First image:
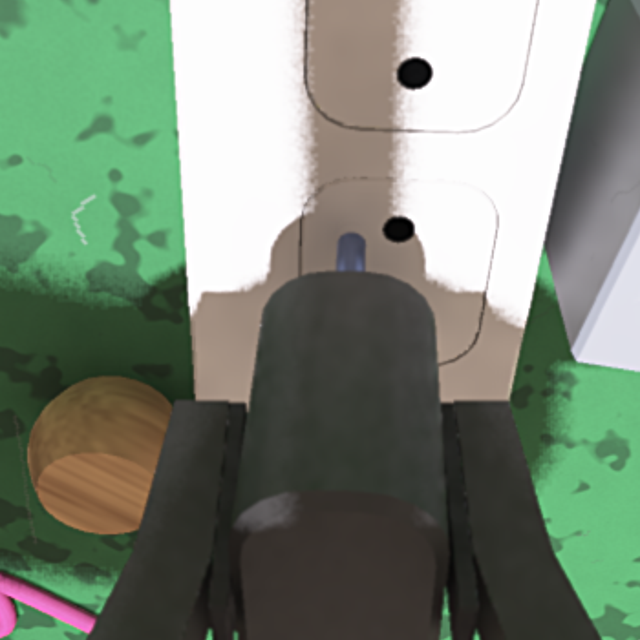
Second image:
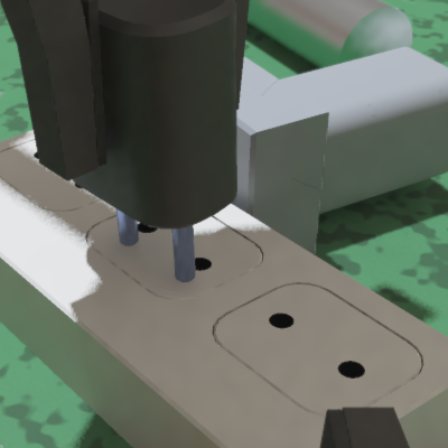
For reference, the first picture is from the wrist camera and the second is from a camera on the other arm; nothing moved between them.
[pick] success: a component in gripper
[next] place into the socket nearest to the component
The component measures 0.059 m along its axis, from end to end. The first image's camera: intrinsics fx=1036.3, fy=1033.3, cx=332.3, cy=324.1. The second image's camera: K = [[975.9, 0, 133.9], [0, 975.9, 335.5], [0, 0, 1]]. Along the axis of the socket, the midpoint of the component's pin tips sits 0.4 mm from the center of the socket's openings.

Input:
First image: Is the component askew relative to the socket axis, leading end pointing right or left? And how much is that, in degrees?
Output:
right, 2 degrees
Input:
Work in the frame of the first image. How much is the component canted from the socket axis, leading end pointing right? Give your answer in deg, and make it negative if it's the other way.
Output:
2
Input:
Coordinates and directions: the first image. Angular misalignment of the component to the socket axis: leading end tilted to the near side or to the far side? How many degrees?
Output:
far side, 1 degree
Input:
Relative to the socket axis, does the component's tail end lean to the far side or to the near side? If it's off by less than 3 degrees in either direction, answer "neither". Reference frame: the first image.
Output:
neither
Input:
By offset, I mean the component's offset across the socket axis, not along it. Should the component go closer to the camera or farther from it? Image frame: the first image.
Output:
Closer
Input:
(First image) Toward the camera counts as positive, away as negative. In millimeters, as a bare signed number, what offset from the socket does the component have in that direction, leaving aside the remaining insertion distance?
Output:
-1.8
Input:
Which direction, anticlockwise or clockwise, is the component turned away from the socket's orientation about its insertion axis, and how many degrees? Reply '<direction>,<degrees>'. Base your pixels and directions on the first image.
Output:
anticlockwise,2
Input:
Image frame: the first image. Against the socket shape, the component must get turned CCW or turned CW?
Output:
CW
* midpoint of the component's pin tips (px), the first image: (350, 292)
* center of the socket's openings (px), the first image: (394, 279)
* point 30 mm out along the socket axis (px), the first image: (404, 418)
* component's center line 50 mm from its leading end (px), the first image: (340, 548)
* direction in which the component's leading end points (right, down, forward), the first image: [0.04, -0.64, 0.77]
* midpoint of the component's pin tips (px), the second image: (156, 259)
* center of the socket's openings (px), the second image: (173, 245)
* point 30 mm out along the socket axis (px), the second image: (171, 122)
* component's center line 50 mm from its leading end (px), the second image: (140, 38)
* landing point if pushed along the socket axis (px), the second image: (156, 260)
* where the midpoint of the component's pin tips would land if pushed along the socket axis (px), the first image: (350, 290)
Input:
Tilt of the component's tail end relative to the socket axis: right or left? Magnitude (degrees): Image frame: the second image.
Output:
left, 2 degrees
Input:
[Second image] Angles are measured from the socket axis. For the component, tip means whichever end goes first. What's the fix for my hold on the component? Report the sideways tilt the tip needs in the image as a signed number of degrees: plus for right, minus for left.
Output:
-2°
